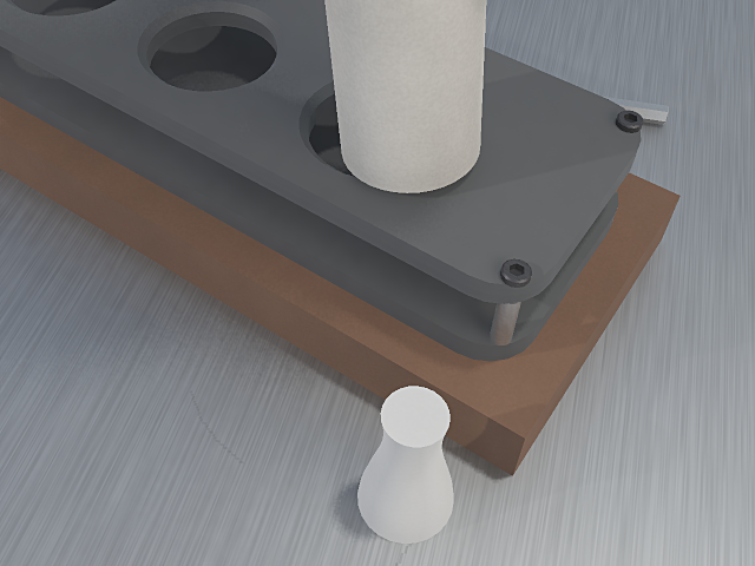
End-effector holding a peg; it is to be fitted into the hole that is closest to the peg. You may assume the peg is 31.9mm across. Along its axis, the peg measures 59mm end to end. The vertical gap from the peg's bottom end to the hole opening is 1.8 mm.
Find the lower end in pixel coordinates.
x=410, y=145
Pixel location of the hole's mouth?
x=377, y=123
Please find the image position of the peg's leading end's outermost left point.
x=341, y=146
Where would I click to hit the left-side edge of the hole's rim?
x=307, y=119
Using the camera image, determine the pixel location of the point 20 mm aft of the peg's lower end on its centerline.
x=408, y=72
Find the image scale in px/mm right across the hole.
4.2
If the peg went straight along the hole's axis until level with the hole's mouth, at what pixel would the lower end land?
x=410, y=151
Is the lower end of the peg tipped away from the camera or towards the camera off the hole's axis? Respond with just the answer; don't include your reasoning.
towards
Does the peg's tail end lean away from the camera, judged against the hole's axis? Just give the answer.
yes
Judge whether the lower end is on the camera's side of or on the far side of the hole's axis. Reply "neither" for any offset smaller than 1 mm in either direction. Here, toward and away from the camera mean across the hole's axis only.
camera's side
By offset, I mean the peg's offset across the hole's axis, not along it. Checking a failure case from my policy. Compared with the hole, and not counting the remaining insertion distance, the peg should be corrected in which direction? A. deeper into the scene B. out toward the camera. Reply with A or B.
A
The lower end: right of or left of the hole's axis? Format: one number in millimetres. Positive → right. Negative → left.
+8.0
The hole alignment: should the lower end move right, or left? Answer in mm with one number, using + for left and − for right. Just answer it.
+8.0
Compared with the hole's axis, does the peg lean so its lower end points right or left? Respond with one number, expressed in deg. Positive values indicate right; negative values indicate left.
+5
